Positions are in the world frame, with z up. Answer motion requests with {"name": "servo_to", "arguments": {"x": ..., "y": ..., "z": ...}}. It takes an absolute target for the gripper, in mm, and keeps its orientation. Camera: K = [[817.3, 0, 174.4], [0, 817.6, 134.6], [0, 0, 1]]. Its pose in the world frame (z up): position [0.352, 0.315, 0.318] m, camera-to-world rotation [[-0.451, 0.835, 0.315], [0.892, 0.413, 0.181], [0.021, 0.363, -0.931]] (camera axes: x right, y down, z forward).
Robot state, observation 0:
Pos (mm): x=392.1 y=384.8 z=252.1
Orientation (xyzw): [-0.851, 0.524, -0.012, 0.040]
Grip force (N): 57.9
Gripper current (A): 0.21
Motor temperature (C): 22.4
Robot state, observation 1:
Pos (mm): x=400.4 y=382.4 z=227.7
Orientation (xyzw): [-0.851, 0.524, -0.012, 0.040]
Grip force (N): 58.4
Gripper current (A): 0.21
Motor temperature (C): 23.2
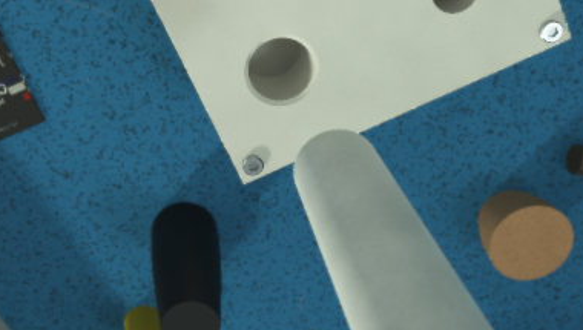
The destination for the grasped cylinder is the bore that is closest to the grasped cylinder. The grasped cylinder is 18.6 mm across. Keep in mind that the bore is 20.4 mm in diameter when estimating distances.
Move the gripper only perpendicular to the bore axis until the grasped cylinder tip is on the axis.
{"name": "servo_to", "arguments": {"x": 402.2, "y": 382.9, "z": 227.7}}

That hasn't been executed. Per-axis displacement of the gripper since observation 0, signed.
x=8.3 y=-2.4 z=-24.4
